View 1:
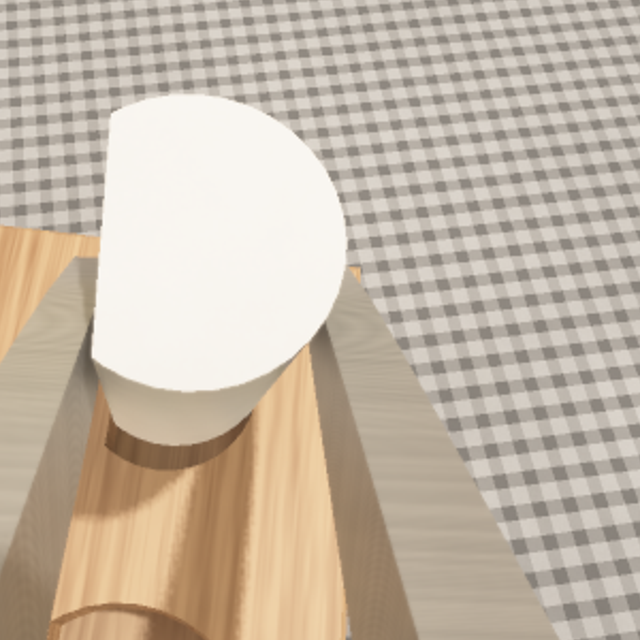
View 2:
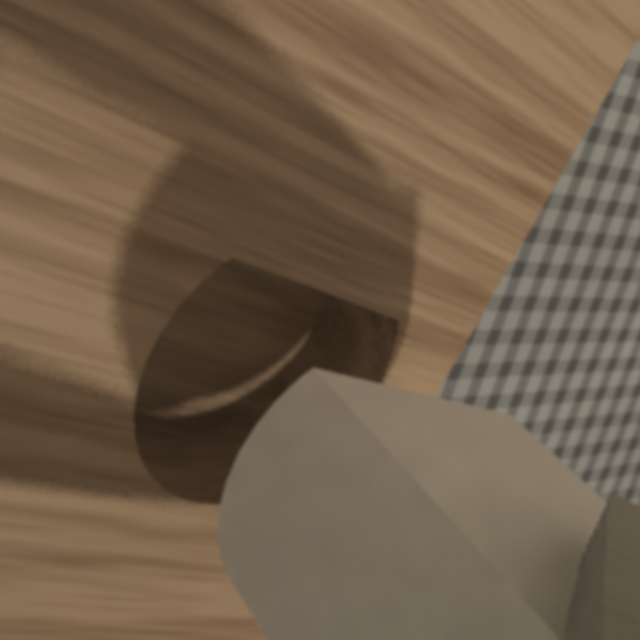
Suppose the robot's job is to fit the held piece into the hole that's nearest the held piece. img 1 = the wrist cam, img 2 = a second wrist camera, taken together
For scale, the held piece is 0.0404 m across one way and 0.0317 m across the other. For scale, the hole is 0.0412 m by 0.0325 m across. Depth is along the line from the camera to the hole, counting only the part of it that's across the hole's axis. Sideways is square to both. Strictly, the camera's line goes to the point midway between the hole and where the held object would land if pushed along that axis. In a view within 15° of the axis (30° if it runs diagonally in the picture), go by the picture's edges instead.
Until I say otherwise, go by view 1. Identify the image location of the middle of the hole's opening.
(168, 379)

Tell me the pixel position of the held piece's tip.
(176, 344)

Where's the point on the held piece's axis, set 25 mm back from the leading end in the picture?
(180, 316)

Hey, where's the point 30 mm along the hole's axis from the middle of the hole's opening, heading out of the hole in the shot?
(165, 334)

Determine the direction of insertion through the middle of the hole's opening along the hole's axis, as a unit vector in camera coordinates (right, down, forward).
[-0.01, 0.46, 0.89]

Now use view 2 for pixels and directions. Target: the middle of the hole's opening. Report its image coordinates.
(277, 368)

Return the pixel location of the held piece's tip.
(375, 475)

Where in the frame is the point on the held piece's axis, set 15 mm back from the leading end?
(440, 549)

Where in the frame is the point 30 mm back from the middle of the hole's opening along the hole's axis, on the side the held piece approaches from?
(416, 489)

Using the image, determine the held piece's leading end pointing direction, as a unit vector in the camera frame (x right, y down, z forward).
[-0.58, -0.34, 0.74]

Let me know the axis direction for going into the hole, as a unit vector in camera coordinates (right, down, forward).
[-0.69, -0.35, 0.64]

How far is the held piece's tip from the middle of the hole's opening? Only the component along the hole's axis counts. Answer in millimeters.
23.4 mm

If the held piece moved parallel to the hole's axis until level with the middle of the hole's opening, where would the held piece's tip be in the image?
(271, 382)

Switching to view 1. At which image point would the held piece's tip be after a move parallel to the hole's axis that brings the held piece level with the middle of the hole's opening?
(177, 379)

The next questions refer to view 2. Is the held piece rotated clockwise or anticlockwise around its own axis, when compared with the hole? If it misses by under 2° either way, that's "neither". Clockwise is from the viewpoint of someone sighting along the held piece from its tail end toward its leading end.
Anticlockwise

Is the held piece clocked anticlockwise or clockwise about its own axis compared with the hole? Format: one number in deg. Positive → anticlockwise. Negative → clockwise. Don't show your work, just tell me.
5.3

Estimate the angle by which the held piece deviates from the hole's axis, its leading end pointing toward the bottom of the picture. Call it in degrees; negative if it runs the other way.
-5.2

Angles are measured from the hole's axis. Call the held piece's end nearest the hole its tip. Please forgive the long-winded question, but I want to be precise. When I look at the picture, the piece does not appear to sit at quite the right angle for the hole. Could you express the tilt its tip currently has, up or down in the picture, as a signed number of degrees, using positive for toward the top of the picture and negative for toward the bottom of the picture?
+5.2°

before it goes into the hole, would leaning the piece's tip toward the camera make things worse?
no

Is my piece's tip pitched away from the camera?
Yes.

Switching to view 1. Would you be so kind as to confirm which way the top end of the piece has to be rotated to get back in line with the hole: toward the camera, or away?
Away

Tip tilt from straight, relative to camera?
7.9° away from the camera.

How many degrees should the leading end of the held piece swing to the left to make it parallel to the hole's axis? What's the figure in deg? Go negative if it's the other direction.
-1.7

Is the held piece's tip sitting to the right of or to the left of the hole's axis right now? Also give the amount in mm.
2.1 mm right

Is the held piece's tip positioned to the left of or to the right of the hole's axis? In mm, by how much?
2.1 mm right
